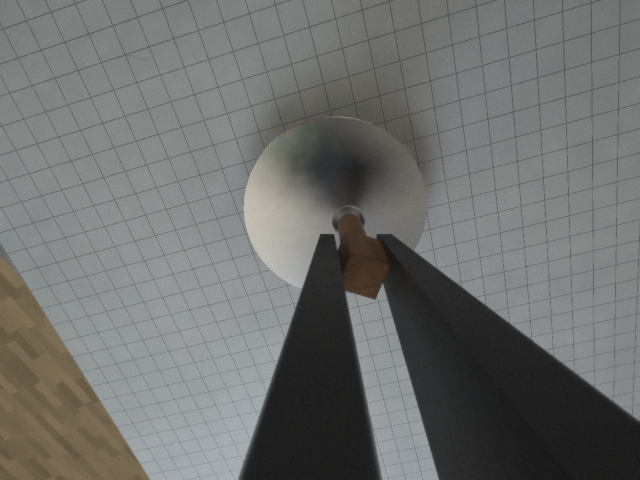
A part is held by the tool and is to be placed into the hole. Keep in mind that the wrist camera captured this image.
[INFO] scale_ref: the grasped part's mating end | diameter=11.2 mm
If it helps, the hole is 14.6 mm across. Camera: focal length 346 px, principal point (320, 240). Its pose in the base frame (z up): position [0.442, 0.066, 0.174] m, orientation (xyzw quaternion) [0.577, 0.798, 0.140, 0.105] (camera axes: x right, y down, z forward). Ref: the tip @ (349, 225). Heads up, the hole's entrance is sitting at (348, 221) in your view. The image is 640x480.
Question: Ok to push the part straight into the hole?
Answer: Yes. It's lined up and straight, so guide it straight in.

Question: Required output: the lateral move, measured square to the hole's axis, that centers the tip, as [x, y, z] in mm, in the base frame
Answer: [0.9, 0.5, 0.0]

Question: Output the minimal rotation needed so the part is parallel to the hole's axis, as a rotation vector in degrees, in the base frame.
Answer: [0, 0, 0]

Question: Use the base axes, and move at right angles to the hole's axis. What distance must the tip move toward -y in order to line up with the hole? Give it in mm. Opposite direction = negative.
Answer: -0.5

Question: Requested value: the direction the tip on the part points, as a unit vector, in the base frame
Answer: [0.00, 0.00, -1.00]

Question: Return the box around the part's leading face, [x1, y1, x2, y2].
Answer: [337, 213, 361, 236]

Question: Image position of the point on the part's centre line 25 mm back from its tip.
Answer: (354, 244)

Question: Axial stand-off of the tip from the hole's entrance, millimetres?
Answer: 9.3 mm

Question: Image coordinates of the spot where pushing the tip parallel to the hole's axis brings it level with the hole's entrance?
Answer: (348, 219)

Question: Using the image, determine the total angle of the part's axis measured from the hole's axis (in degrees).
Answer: 0
